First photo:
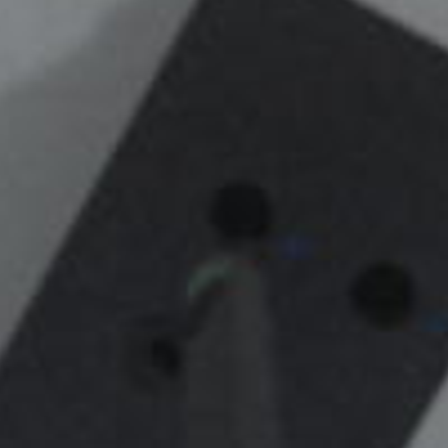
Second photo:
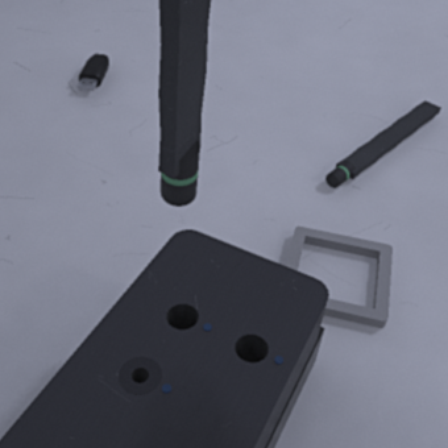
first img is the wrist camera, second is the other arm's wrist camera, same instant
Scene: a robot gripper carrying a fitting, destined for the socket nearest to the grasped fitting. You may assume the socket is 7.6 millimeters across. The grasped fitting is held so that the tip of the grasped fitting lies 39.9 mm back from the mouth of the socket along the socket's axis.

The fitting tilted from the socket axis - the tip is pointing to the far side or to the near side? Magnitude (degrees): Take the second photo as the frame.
far side, 6 degrees
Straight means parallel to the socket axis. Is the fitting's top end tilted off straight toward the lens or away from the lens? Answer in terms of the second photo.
Toward the lens, 6 degrees.
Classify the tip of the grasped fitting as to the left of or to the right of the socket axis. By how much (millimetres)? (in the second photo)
left, 0.4 mm
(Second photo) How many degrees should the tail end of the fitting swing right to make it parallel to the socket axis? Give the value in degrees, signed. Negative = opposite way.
-2
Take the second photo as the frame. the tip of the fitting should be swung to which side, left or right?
right
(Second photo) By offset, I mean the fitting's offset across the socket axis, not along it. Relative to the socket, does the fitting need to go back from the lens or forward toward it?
Back from the lens, 2.0 mm.
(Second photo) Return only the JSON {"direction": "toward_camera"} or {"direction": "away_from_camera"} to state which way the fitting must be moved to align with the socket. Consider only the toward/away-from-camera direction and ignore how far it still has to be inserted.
{"direction": "away_from_camera"}
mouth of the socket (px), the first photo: (240, 216)
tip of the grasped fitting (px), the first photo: (224, 288)
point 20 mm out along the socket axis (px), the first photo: (234, 239)
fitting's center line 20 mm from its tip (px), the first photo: (226, 348)
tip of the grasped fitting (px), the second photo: (178, 193)
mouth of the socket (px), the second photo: (182, 316)
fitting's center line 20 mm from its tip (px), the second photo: (182, 105)
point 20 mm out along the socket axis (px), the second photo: (181, 259)
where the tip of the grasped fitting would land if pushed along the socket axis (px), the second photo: (180, 323)
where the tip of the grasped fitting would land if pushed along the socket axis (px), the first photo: (237, 234)
